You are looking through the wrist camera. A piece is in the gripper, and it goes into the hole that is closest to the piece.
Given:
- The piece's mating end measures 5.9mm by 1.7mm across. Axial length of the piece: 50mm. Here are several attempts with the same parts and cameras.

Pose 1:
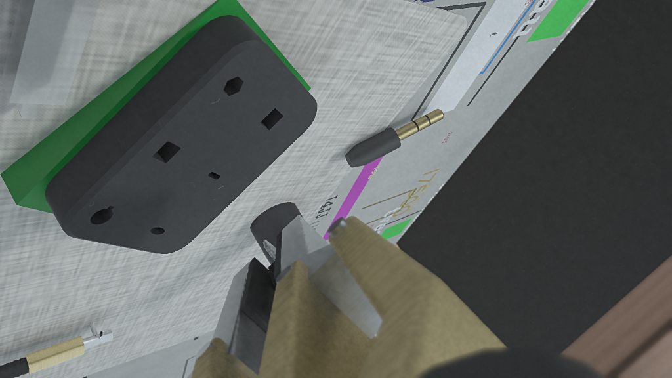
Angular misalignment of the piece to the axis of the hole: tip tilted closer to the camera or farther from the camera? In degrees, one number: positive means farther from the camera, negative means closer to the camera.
0.0
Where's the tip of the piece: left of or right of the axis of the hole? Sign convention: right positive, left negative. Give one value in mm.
0.0
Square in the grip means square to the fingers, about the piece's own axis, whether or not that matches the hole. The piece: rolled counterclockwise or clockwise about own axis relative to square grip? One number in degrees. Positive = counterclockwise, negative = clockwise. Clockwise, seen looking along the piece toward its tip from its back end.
0.0
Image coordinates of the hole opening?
(214, 175)
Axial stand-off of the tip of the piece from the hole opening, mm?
31.1 mm

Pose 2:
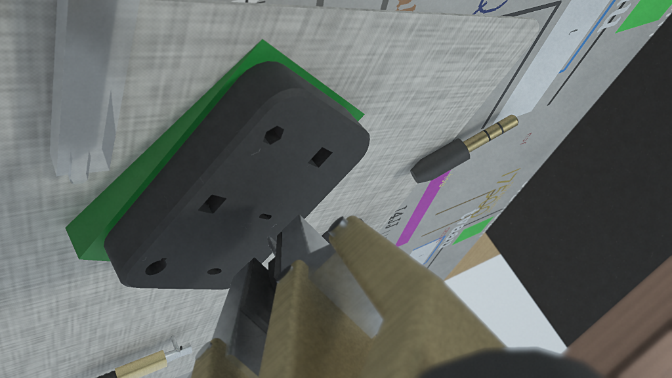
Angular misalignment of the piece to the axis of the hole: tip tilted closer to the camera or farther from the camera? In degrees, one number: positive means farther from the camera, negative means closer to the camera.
4.3
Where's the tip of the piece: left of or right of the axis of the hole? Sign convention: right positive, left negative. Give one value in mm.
-2.9
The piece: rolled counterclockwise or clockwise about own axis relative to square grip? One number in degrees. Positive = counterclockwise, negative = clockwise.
1.1
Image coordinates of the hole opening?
(265, 216)
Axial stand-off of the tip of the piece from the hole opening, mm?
9.4 mm

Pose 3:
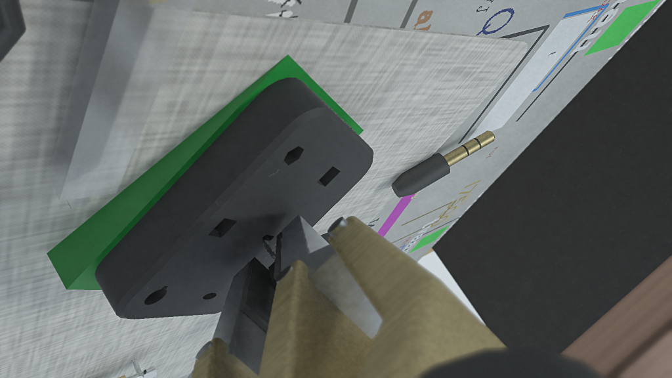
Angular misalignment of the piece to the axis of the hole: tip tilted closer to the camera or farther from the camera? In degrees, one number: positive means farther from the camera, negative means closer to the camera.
0.0
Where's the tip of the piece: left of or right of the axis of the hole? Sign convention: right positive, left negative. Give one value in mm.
-1.5
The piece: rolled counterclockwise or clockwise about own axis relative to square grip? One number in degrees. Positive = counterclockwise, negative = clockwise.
0.0
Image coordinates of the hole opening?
(268, 237)
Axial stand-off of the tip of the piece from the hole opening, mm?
0.2 mm

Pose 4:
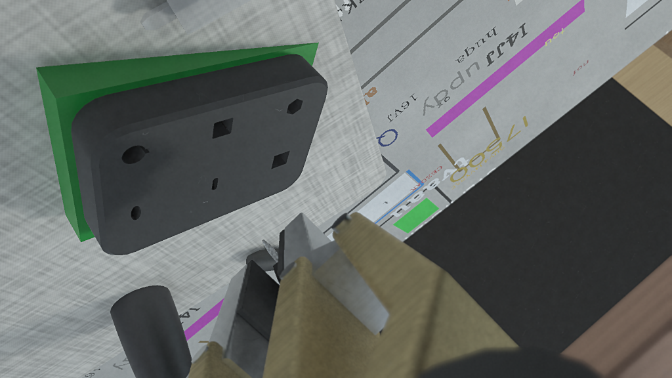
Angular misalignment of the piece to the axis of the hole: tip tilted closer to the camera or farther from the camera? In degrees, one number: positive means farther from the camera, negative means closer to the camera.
-8.7
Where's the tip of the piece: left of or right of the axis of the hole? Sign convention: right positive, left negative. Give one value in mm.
1.4
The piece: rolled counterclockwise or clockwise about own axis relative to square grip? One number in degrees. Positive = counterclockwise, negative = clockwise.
-20.7
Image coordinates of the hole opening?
(214, 184)
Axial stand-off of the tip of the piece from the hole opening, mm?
29.6 mm

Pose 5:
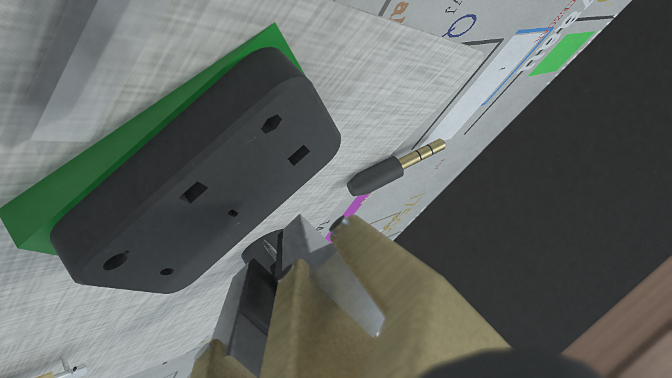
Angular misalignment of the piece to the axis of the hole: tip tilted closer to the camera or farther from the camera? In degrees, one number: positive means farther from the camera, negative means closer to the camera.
0.1
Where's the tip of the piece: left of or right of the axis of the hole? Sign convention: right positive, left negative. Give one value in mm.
2.2
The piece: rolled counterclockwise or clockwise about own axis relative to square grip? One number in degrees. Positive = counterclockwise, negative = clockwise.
-8.3
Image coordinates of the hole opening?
(233, 213)
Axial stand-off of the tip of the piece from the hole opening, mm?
12.1 mm

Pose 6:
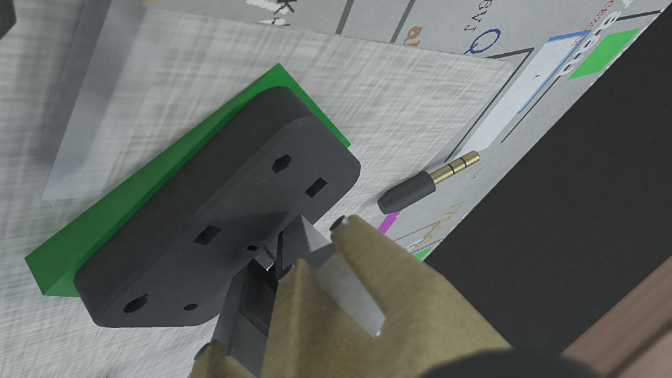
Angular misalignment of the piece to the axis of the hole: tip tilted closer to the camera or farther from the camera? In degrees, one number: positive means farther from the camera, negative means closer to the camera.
-1.5
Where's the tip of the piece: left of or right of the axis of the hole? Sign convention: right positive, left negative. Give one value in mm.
3.8
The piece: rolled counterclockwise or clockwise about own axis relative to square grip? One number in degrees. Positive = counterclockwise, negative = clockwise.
9.5
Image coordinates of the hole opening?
(252, 248)
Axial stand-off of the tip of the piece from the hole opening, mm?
0.2 mm

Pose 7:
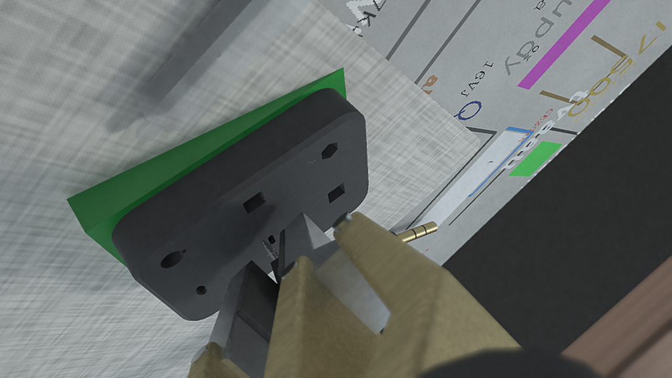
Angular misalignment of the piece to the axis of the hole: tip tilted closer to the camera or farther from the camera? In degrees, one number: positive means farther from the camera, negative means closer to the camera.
-1.3
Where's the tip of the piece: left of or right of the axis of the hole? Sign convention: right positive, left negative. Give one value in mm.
-2.5
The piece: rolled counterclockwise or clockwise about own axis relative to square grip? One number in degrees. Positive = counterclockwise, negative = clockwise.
-24.4
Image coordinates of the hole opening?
(271, 239)
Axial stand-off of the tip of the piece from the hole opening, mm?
2.7 mm

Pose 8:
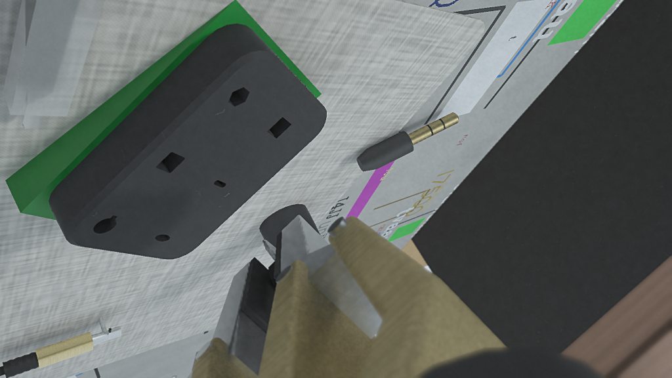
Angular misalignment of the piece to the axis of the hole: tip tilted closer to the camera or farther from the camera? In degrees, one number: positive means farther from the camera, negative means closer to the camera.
0.2
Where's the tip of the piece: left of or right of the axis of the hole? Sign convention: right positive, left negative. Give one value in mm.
1.2
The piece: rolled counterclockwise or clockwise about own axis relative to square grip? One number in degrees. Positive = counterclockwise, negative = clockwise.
0.6
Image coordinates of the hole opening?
(220, 183)
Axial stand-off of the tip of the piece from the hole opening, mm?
26.5 mm
